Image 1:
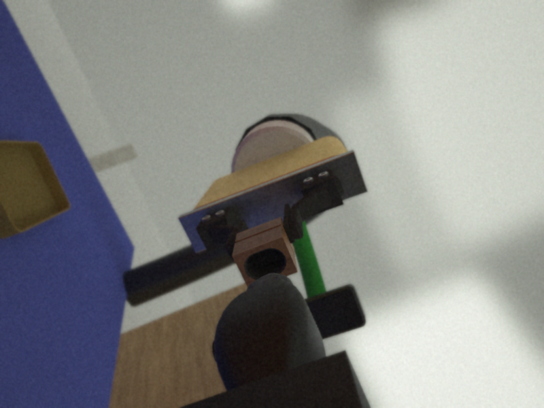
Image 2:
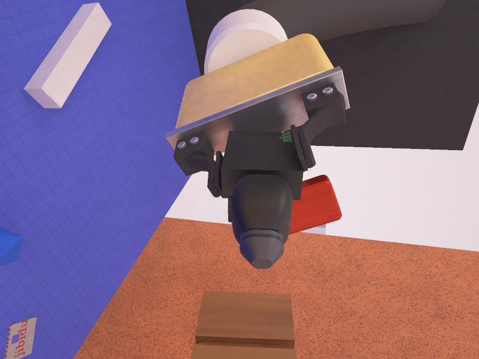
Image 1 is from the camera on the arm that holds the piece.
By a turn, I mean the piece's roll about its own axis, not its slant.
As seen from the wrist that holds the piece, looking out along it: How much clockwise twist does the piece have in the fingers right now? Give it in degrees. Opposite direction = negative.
-22
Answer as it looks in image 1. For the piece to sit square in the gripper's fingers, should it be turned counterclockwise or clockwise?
Clockwise
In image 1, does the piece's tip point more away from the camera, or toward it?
Away
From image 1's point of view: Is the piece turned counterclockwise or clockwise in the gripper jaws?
Counterclockwise
